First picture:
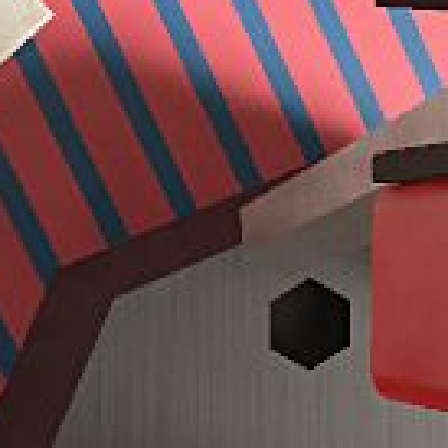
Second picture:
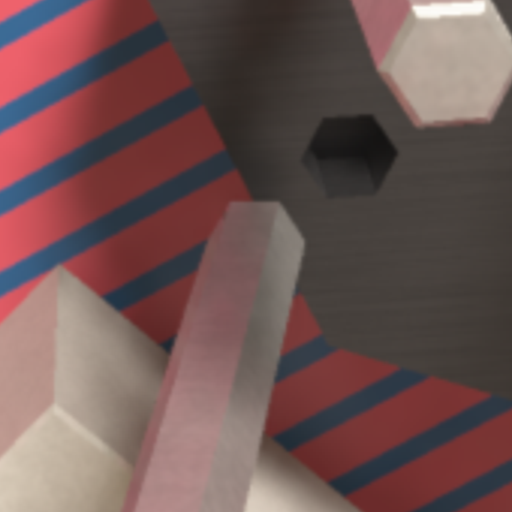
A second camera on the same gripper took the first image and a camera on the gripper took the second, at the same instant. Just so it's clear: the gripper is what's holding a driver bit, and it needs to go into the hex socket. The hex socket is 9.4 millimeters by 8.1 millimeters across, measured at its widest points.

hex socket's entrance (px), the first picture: (309, 324)
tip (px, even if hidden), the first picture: (280, 233)
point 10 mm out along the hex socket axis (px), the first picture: (338, 334)
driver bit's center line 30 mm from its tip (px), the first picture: (369, 188)
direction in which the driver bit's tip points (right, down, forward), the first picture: [-0.38, 0.12, 0.92]
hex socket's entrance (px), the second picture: (349, 156)
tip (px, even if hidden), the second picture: (257, 238)
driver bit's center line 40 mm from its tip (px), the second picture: (200, 446)
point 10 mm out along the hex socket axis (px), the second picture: (361, 194)
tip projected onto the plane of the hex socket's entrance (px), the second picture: (252, 211)
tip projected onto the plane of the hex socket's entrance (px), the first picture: (262, 229)

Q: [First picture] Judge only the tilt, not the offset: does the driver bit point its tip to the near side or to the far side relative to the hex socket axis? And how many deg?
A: far side, 3°

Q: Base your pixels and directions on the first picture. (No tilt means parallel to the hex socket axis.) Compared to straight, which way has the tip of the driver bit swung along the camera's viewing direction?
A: Away from the camera

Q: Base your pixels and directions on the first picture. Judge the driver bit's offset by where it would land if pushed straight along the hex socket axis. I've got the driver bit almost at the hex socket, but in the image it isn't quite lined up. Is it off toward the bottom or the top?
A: top

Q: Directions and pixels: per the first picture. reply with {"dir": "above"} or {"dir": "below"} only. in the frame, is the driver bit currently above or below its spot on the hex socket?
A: {"dir": "above"}

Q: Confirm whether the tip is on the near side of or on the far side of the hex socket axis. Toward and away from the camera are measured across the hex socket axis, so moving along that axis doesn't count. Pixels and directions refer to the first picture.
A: near side

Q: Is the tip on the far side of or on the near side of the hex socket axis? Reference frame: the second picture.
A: far side
